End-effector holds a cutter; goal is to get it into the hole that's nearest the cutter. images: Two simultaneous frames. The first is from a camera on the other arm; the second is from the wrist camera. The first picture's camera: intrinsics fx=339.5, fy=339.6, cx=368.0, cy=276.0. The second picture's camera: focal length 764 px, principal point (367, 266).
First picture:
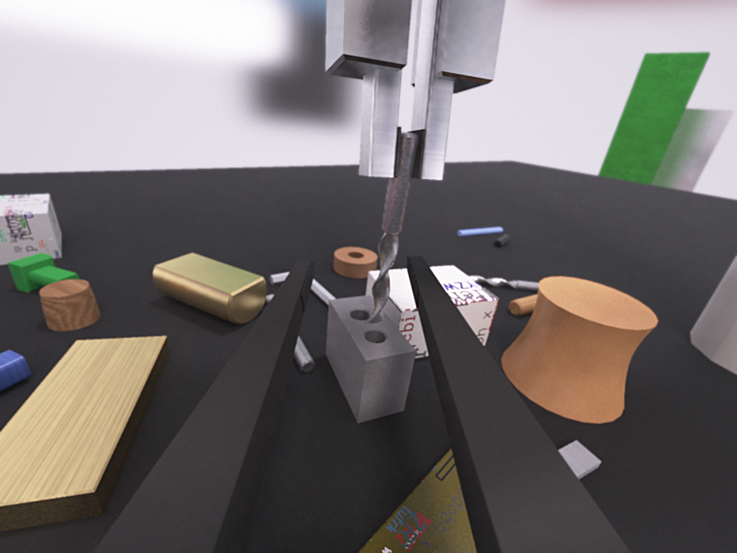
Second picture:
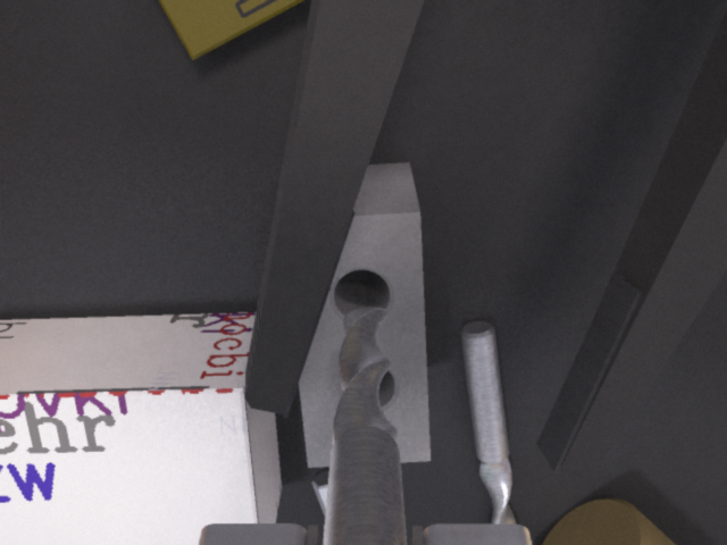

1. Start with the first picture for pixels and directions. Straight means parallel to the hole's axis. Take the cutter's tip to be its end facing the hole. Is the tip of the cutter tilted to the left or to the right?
The tip is tilted to the left.
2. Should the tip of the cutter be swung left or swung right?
It should be swung right.
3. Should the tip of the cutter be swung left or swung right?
It should be swung right.
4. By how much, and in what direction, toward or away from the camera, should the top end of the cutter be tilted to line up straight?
3.7° away from the camera
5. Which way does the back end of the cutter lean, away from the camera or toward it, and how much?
Toward the camera, 3.7 degrees.
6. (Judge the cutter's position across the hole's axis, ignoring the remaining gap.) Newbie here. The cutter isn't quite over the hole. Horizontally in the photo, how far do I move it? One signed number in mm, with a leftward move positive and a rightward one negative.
-0.7 mm
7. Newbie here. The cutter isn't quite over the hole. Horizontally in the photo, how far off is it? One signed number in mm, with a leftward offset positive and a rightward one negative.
+0.7 mm
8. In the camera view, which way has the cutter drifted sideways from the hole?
To the left
